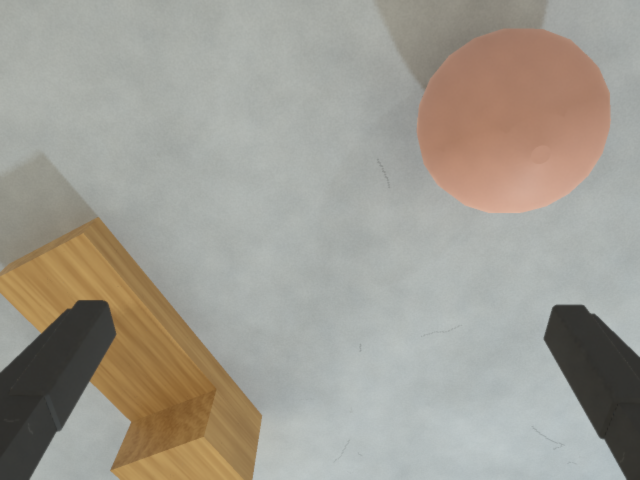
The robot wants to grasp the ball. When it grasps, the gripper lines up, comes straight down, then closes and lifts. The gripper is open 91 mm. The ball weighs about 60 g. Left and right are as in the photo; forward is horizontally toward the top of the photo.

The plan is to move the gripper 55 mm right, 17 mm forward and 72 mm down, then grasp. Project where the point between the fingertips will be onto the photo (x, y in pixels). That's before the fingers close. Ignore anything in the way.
(501, 136)

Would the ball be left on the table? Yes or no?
No
